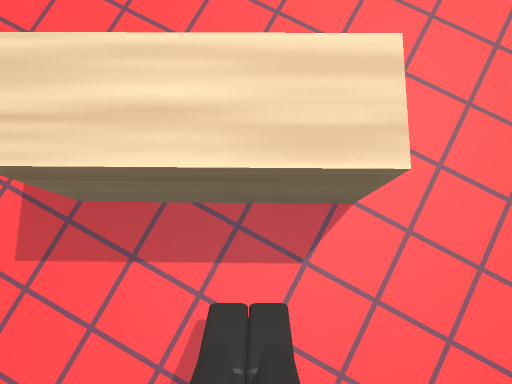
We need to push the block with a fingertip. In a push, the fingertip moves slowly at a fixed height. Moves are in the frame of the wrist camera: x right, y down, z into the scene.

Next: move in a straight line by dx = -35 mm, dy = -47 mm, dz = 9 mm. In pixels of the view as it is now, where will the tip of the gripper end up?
(111, 121)

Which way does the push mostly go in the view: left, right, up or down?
up

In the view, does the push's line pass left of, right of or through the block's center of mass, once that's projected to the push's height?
Left of it

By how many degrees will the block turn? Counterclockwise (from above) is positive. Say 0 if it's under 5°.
-28

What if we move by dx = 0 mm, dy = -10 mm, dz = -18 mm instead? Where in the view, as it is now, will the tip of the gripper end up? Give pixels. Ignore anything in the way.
(246, 300)
